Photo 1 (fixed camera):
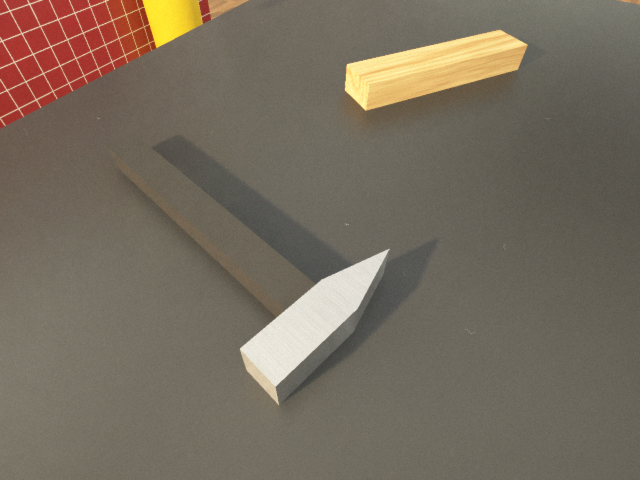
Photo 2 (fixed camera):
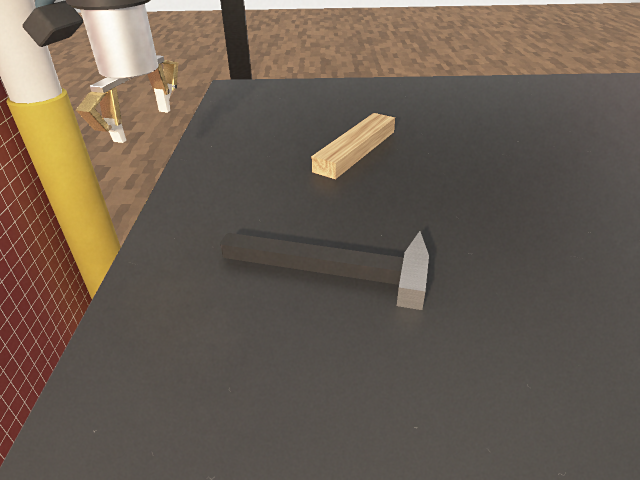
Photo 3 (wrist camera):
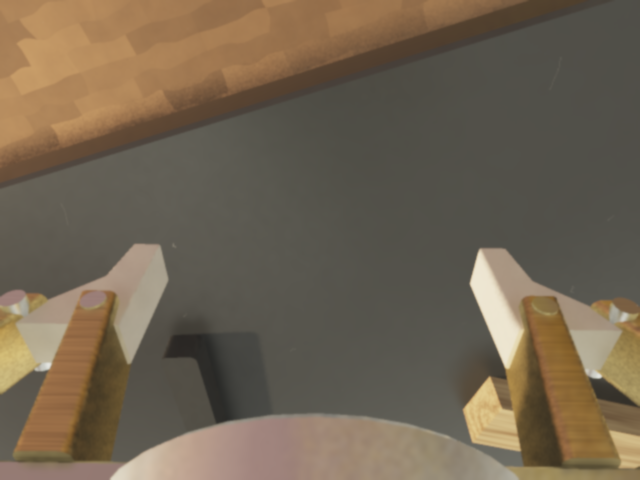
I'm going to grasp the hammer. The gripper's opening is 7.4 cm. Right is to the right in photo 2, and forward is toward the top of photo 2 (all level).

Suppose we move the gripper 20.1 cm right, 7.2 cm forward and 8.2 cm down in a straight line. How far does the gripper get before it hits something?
About 21.5 cm
